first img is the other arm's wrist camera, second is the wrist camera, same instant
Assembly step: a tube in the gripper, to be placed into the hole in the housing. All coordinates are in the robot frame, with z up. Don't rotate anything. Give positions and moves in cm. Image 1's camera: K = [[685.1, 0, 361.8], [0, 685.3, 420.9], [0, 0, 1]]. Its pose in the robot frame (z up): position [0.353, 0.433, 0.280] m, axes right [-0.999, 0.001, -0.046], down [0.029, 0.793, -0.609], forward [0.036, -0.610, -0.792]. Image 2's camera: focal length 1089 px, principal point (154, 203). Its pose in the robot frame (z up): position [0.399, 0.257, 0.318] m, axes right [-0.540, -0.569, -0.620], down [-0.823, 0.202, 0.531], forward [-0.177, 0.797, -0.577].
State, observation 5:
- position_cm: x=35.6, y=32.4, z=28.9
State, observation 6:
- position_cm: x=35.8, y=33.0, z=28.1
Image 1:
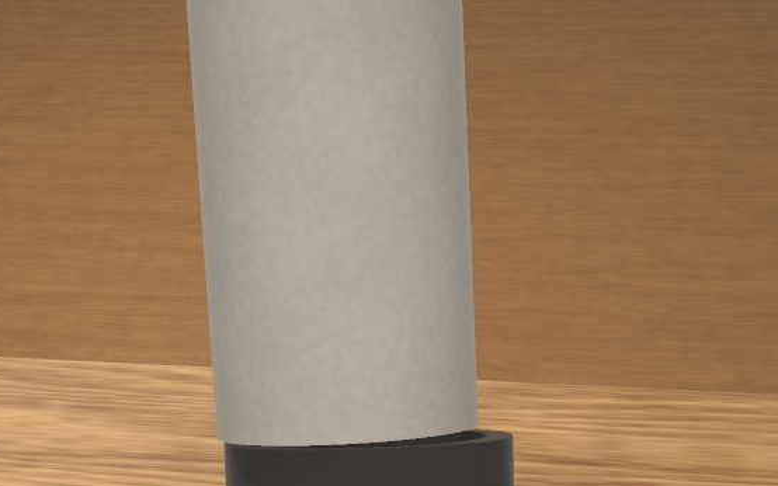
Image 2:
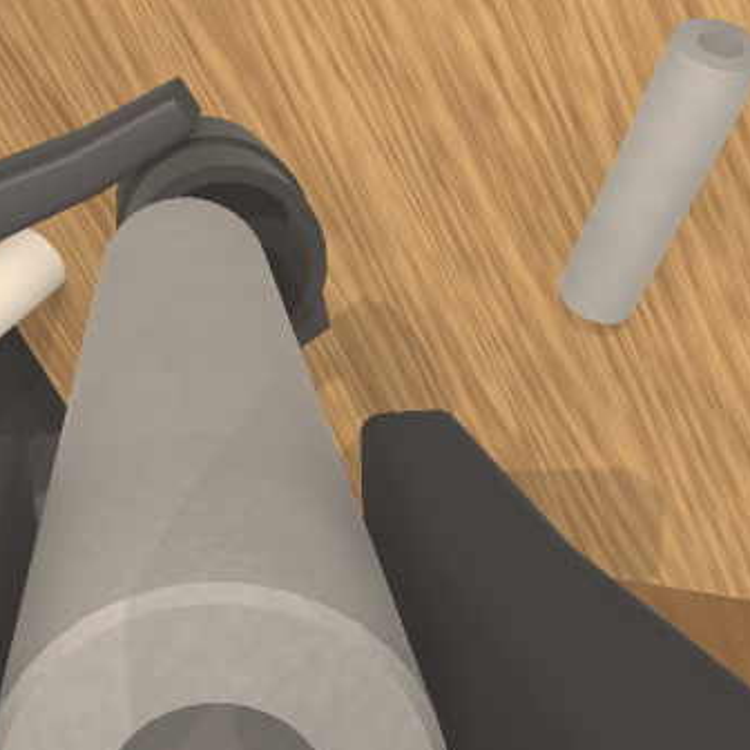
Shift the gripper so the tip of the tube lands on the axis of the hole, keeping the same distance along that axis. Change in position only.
x=-0.2, y=-0.4, z=-0.5

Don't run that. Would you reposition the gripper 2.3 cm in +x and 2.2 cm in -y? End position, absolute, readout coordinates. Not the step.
x=38.1, y=30.8, z=28.1

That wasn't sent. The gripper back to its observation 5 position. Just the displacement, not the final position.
x=-0.2, y=-0.6, z=0.8
